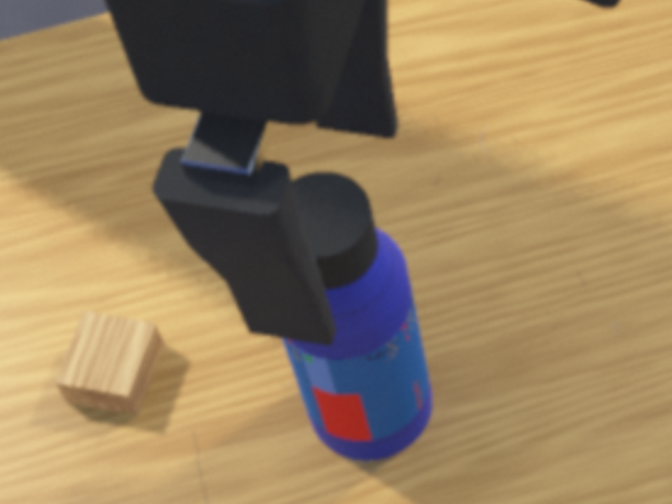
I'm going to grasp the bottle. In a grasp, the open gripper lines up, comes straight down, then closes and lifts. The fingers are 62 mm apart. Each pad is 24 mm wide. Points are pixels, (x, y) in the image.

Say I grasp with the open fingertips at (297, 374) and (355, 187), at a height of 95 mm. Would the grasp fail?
No.
